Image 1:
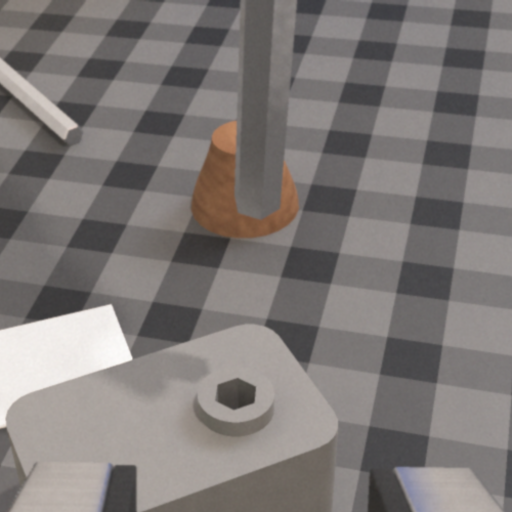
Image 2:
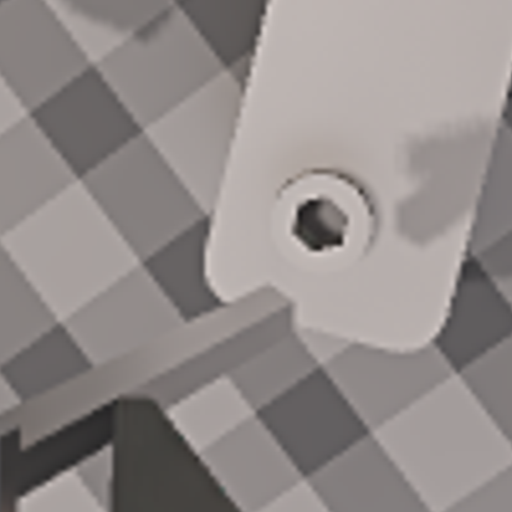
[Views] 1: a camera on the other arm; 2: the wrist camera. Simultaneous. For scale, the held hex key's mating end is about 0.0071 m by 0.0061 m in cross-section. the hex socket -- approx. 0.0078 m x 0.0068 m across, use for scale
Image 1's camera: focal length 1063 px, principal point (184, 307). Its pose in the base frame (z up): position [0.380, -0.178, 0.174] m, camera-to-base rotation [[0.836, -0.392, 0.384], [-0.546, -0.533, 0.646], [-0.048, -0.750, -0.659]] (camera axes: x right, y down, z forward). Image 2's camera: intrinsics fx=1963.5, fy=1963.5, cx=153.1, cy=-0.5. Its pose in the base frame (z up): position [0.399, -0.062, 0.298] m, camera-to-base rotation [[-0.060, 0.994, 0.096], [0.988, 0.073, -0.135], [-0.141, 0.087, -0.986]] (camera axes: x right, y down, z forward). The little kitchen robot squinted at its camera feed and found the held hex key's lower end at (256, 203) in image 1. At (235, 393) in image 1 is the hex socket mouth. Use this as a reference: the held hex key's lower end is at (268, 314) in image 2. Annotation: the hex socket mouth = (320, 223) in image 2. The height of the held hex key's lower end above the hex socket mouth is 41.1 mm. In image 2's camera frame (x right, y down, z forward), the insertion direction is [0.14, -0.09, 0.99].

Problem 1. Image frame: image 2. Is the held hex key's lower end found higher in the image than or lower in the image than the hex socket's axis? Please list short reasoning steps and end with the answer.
Tip at (268, 314), hex socket at (320, 223)
Gap along the axis ≈ 41.1 mm
Pushed straight in, it lands at (294, 238)
Its miss has a component of 15.3 px toward the bottom of the picture
Scale that way ≈ 7.45 px/mm
Offset = 15.3 / 7.45 = 2.1 mm
Answer: lower

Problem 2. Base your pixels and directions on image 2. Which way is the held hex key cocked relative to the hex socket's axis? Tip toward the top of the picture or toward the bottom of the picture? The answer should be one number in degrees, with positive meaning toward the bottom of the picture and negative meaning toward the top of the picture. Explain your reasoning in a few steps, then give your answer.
Tip at (268, 314)
50 mm back along its center line: (120, 394)
If it were straight, that would be at (220, 455)
The difference has a component of 53.0 px toward the top of the picture
At about 11.21 px/mm, that's 53.0 / 11.21 = 4.7 mm
Its rear end leans asin(4.7 / 50) = 5° that way, so its tip points toward the bottom of the picture
Answer: +5

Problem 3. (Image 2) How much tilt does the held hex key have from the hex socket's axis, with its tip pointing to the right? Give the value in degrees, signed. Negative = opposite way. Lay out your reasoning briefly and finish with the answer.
Tip at (268, 314)
50 mm back along its center line: (120, 394)
If it were straight, that would be at (220, 455)
The difference has a component of 101.9 px to the left
At about 11.38 px/mm, that's 101.9 / 11.38 = 9.0 mm
Its rear end leans asin(9.0 / 50) = 10° that way, so its tip points to the right
Answer: +10

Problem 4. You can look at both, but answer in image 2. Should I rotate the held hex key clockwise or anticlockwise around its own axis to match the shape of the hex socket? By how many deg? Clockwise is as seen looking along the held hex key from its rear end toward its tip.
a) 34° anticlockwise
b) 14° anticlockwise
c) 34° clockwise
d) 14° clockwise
d
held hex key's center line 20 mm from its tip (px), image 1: (262, 99)
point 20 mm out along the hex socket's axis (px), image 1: (233, 306)
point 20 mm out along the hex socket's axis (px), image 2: (311, 256)
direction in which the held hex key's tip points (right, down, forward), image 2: [0.32, 0.01, 0.95]
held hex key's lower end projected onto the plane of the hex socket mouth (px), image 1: (257, 399)

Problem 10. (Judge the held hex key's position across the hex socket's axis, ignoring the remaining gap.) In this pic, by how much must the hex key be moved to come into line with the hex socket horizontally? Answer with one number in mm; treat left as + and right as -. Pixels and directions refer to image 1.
+3.8 mm

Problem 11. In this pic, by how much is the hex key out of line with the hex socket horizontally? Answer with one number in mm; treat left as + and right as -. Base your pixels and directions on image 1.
-3.8 mm

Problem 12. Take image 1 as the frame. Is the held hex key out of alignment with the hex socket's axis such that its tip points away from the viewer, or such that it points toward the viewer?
away

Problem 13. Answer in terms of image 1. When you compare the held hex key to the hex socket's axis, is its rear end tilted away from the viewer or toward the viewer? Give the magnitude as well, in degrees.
11° toward
